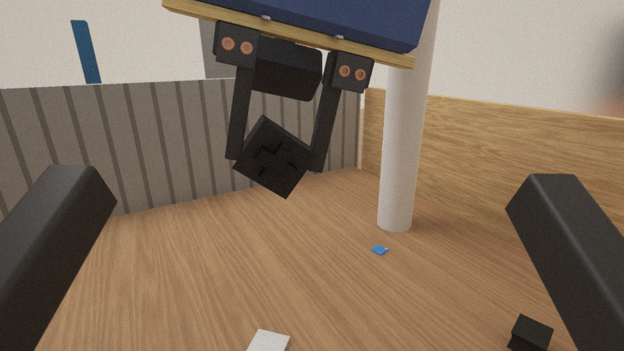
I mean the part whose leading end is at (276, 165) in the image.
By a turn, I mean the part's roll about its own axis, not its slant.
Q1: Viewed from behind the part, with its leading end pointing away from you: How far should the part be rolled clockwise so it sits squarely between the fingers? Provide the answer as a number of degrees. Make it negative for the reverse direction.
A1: 24

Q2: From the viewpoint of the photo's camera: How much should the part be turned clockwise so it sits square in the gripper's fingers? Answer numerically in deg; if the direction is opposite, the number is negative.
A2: -24

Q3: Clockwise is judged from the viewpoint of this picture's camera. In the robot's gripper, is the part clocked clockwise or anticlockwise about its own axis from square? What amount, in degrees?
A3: 24° clockwise
